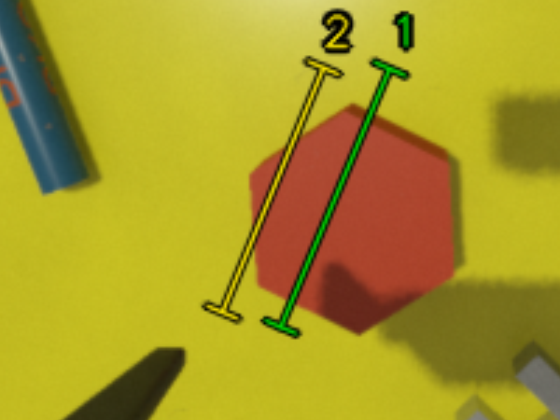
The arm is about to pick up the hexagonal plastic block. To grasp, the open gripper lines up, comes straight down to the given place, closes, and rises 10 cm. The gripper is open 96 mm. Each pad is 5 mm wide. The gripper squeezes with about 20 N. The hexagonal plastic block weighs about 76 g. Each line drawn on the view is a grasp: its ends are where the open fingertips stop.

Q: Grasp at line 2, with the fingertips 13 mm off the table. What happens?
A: It slips out as the fingers close.
